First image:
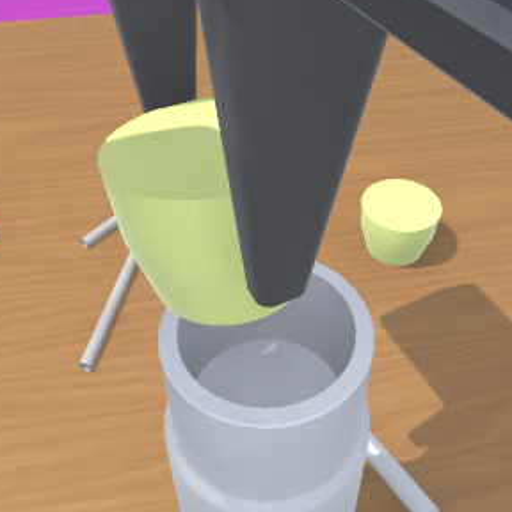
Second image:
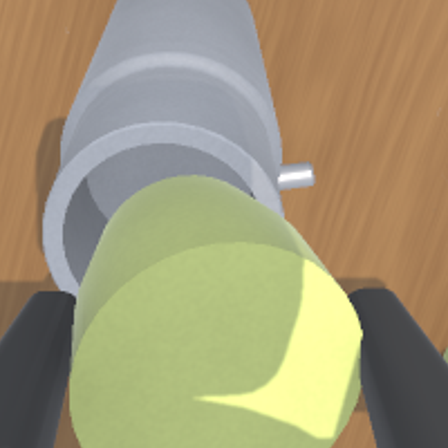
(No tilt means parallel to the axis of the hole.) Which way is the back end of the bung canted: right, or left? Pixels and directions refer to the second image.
It's canted right.
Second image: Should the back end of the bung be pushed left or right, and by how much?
Left, 11°
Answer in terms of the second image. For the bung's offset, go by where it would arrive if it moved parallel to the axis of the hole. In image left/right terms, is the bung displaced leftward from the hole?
No
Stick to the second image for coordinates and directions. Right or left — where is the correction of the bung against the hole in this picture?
Left
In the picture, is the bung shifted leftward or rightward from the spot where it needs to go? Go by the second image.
It's shifted rightward.
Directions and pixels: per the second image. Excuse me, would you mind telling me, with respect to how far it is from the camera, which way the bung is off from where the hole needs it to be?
Too near the camera
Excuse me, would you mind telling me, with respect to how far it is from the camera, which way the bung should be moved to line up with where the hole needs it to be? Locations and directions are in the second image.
Farther from the camera
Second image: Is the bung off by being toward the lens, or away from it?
Toward the lens, 5 mm.
